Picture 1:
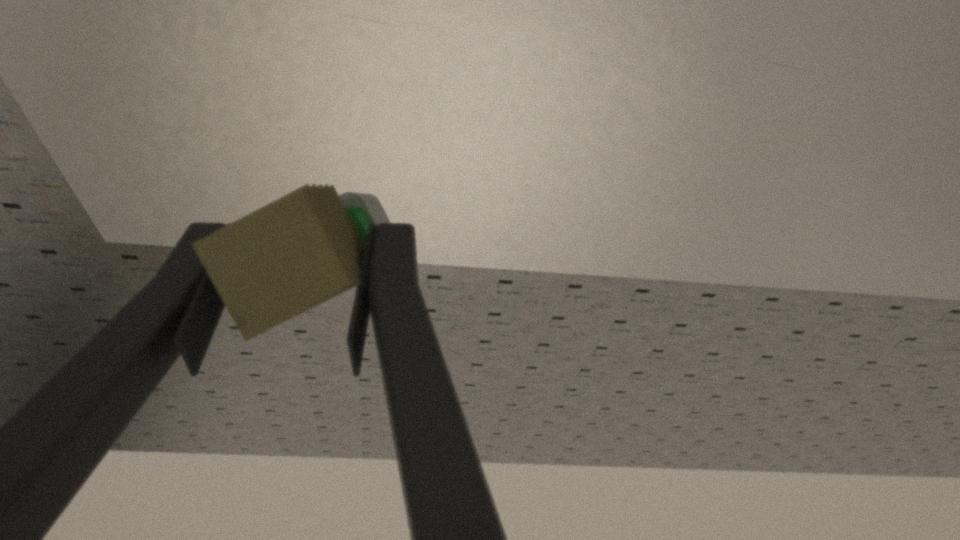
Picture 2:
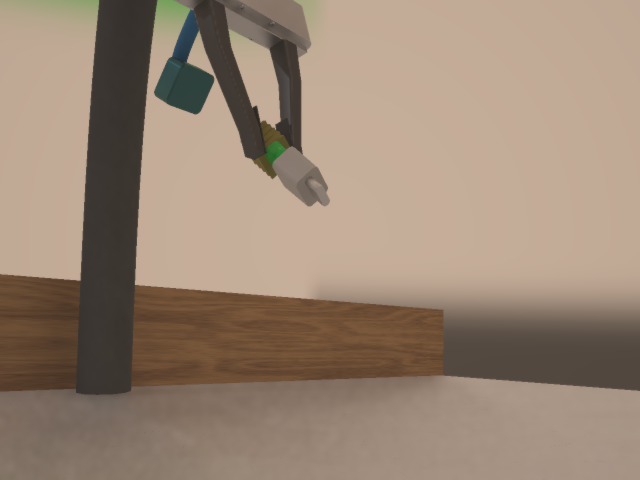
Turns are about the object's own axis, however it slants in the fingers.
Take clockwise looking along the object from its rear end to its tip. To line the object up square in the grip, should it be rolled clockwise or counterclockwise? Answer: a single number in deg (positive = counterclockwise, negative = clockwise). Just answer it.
-27

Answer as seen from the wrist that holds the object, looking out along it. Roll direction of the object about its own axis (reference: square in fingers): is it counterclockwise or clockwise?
counterclockwise

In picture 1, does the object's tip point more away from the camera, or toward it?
away

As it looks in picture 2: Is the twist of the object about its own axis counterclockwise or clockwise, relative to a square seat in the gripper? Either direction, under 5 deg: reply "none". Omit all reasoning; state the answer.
clockwise

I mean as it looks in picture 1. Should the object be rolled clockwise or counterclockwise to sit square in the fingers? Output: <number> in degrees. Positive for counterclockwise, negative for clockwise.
-27

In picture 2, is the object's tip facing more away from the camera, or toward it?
toward
